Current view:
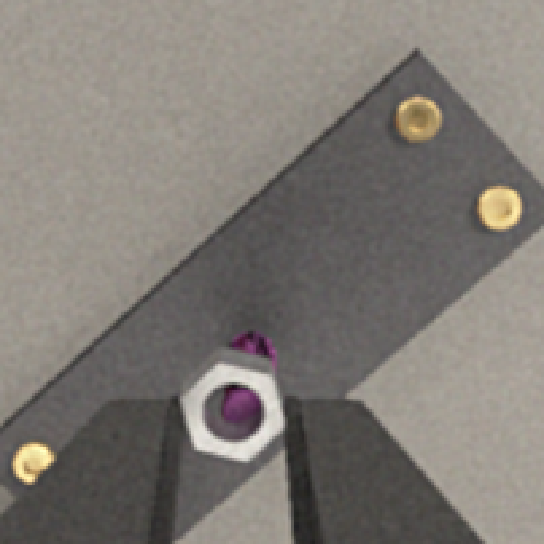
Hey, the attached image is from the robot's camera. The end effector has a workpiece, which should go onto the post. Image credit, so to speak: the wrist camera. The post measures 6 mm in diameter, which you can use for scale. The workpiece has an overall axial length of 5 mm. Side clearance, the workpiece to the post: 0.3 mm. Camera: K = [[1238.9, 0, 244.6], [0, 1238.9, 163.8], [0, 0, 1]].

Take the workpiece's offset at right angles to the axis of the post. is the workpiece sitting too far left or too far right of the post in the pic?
too far left
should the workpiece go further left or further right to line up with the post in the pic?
further right
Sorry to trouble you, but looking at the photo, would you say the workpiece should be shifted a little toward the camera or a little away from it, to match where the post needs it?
away
